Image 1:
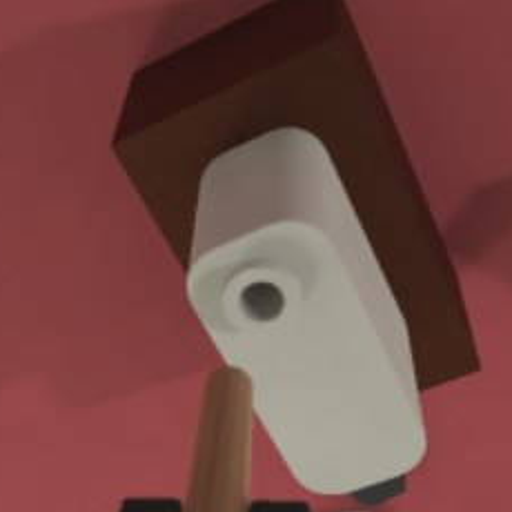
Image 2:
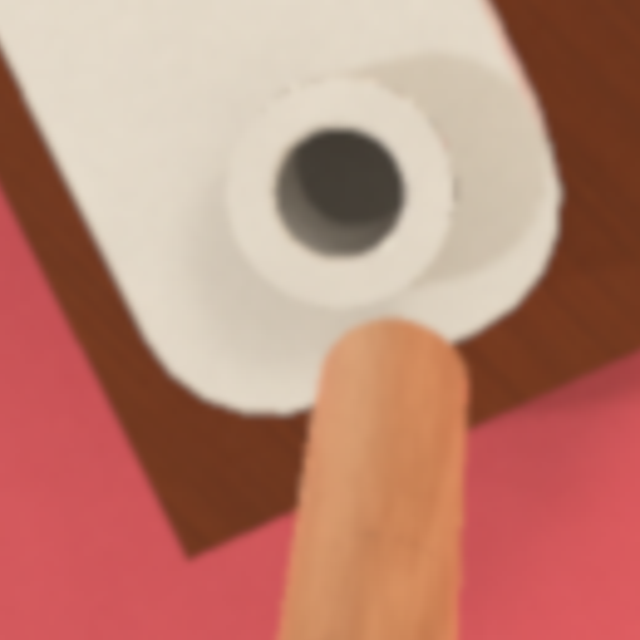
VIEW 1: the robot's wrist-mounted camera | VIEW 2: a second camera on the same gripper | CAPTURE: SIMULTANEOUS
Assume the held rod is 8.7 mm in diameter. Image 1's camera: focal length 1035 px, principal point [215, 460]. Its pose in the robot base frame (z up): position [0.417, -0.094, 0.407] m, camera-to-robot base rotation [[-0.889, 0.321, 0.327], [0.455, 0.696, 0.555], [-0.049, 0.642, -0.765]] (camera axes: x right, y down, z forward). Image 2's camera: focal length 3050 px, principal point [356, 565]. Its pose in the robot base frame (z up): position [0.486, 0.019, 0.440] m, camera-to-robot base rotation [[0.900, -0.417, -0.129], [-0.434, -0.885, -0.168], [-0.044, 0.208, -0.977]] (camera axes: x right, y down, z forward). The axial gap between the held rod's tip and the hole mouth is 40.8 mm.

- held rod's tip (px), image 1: [228, 389]
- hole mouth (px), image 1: [261, 302]
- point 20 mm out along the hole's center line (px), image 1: [260, 357]
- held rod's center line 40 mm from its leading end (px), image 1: [217, 499]
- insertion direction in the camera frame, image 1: [0.05, -0.64, 0.76]
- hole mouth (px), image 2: [339, 193]
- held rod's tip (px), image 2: [392, 387]
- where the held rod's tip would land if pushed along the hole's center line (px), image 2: [411, 301]
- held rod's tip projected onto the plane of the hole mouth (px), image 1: [236, 269]

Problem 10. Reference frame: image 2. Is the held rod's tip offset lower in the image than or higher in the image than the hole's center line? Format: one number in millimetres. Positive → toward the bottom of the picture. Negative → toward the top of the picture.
+8

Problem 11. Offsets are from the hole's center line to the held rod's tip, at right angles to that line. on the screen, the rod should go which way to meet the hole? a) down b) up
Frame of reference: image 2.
b

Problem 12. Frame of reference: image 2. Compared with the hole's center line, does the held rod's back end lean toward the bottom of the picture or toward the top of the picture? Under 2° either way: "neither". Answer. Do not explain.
down

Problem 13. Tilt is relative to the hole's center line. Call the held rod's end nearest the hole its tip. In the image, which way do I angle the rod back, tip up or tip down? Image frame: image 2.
Tip down

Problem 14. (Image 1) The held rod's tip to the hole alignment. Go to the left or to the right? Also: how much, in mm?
right, 5 mm

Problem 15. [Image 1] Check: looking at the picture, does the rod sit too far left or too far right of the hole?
Too far left
